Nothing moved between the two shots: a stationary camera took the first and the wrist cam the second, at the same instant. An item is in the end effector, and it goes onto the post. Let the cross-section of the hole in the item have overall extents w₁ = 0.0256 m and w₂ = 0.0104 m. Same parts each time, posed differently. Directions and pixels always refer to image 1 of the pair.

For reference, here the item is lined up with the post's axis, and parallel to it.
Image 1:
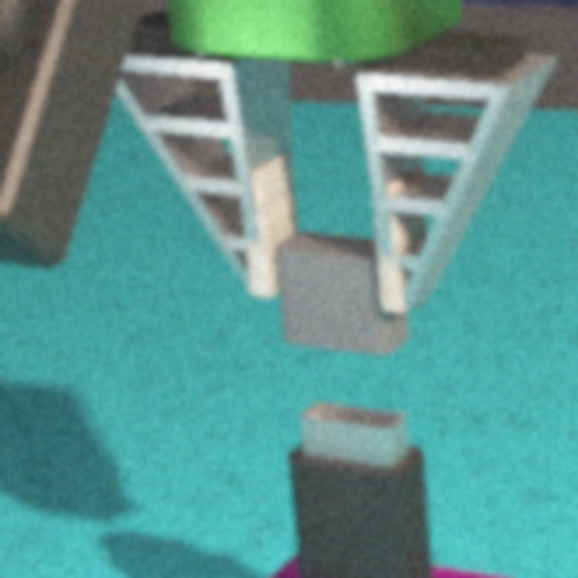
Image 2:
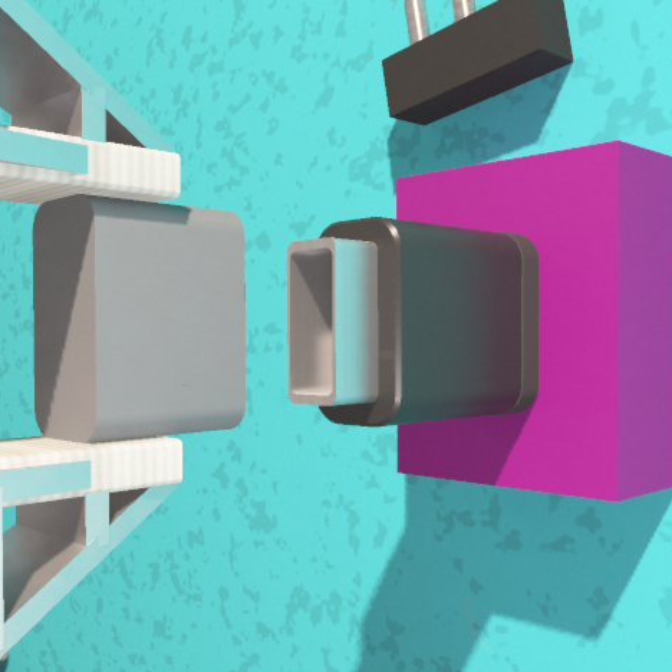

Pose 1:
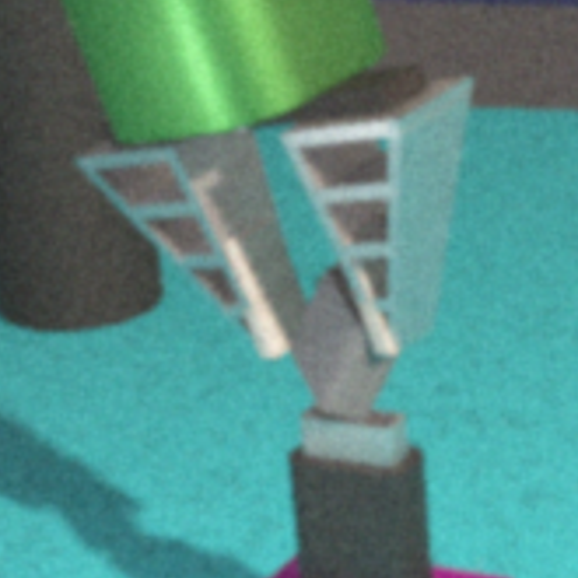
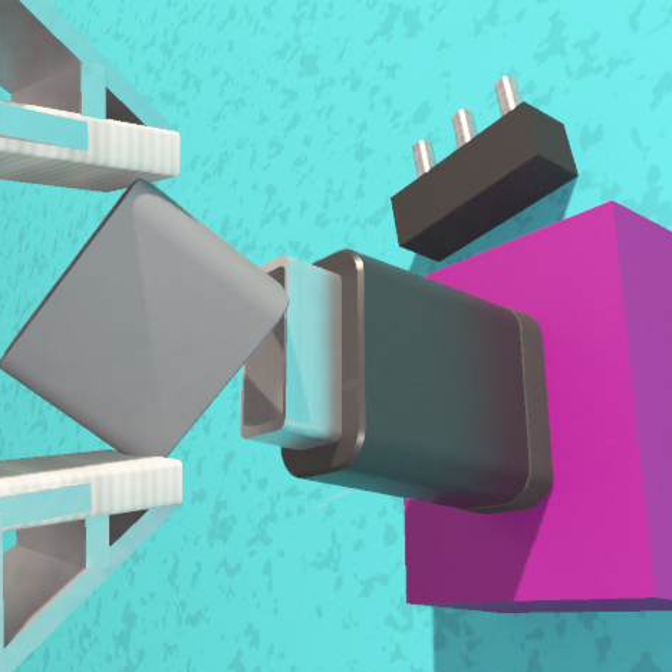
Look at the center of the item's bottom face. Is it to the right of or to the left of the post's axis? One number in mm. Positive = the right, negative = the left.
-5
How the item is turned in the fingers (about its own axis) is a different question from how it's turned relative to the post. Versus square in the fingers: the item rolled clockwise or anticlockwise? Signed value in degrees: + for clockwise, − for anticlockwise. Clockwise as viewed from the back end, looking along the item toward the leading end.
19
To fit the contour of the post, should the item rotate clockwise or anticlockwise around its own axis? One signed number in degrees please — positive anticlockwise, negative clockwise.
41
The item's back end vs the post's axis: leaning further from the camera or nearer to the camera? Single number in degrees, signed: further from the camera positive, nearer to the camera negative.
-7

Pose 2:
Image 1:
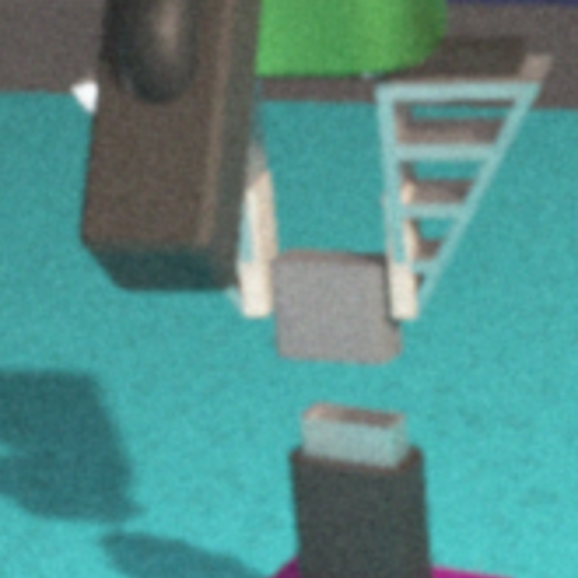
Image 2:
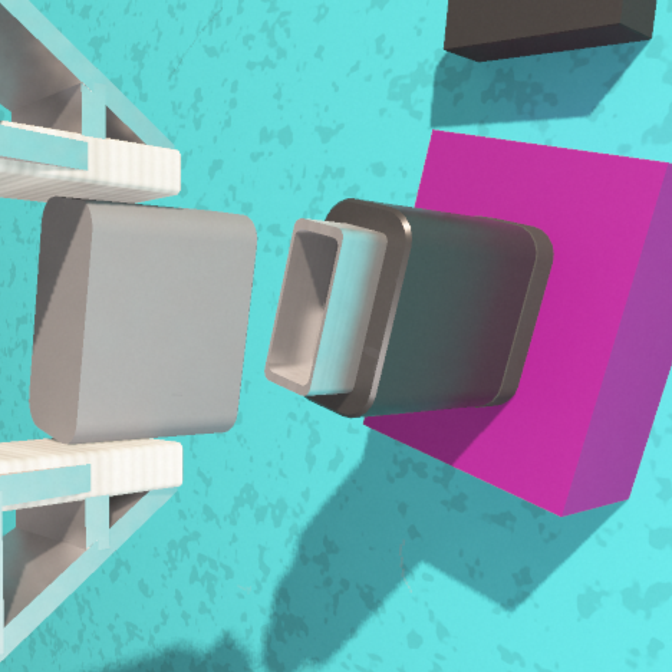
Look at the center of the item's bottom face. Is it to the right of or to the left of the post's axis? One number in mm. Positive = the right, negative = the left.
-2
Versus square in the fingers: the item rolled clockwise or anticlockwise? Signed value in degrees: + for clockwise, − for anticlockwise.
11
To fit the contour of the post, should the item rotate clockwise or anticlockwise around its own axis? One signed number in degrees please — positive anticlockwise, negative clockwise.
-5
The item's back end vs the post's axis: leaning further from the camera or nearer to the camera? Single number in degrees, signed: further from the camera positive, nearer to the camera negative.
6

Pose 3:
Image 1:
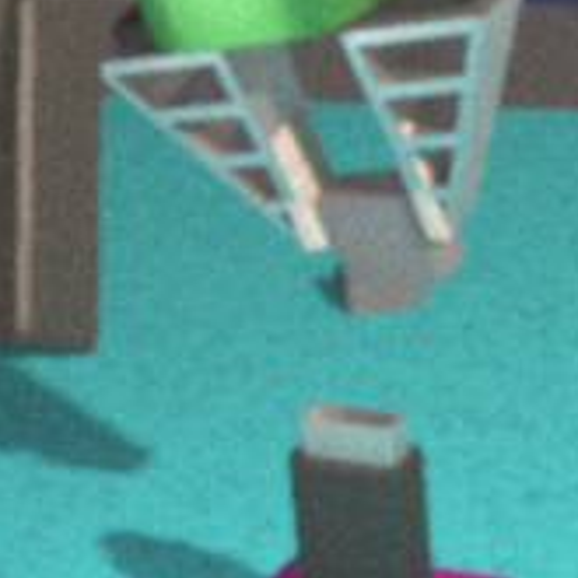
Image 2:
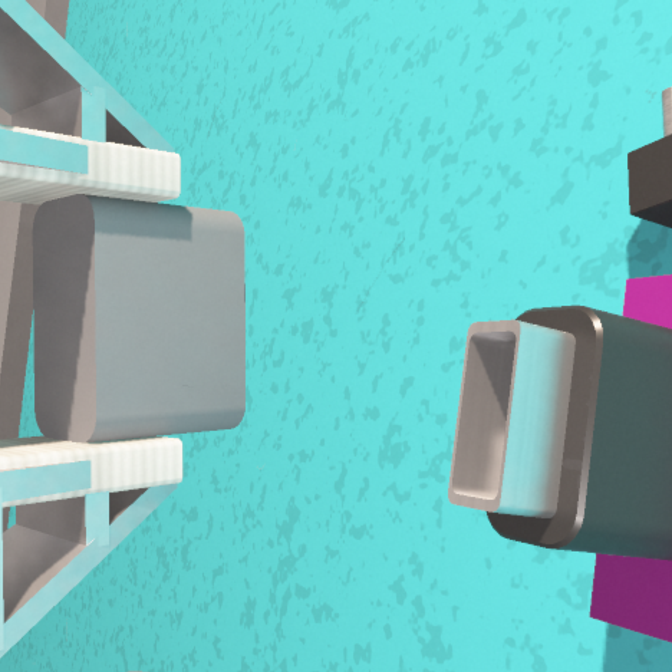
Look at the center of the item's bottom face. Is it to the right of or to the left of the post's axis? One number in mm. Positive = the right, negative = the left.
16
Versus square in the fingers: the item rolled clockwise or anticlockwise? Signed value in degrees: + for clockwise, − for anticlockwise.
0
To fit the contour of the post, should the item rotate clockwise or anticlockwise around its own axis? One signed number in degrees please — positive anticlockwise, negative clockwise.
0
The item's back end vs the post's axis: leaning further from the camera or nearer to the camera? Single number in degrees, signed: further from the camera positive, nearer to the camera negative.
-9

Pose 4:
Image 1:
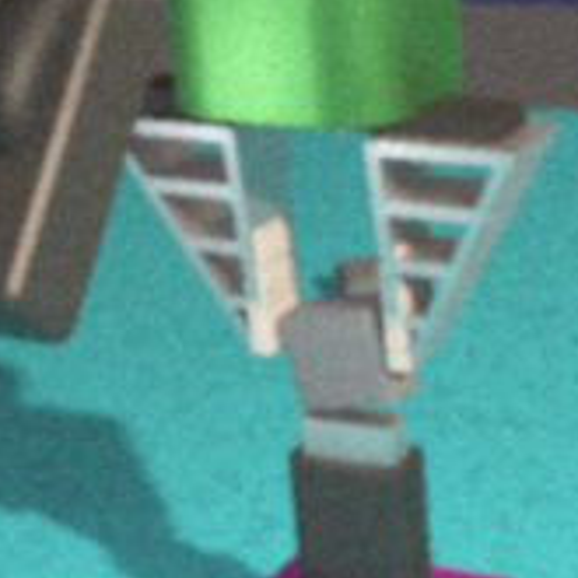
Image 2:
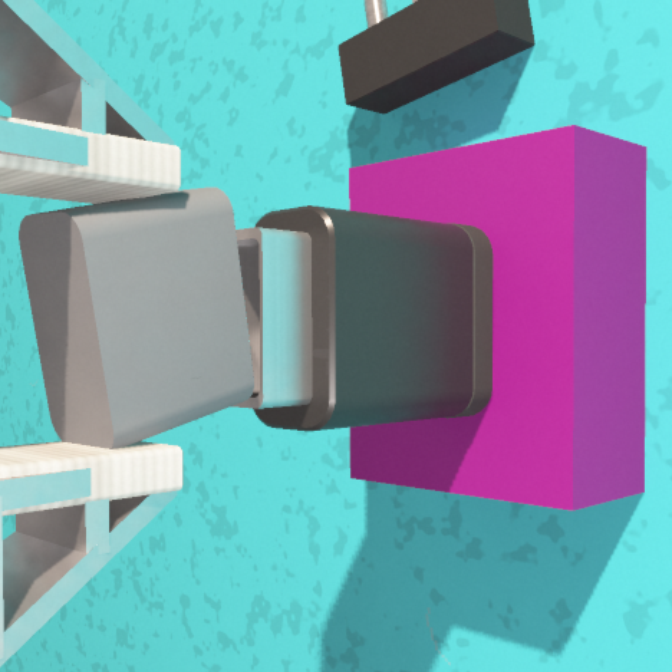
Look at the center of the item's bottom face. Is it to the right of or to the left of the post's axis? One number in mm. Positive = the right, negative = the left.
3
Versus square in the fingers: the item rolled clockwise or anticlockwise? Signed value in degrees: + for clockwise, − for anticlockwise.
4
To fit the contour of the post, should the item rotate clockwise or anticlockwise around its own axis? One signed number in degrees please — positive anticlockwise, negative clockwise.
4
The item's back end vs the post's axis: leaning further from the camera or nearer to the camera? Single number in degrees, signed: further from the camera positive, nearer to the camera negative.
6

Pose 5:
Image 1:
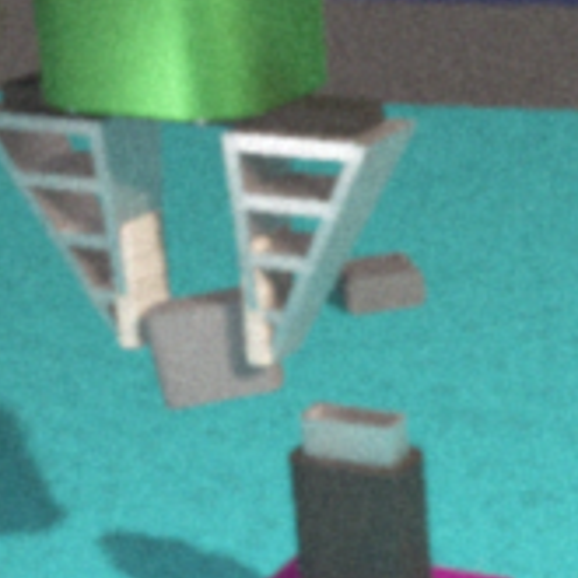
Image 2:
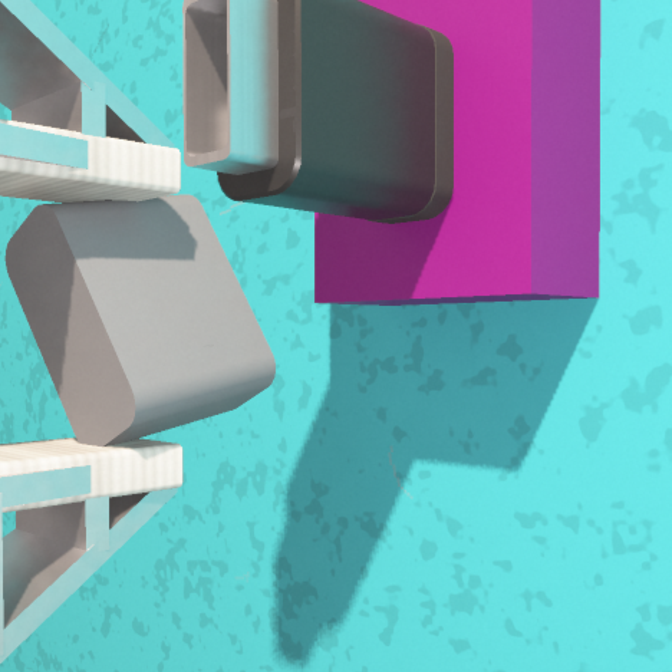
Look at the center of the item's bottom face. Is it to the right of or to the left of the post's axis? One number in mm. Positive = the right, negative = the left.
-30
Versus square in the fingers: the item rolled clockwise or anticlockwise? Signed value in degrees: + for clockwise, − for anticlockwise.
-26
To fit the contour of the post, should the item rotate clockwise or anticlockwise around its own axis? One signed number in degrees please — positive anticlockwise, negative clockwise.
-26
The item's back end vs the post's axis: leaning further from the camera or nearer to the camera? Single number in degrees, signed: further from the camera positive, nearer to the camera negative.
5
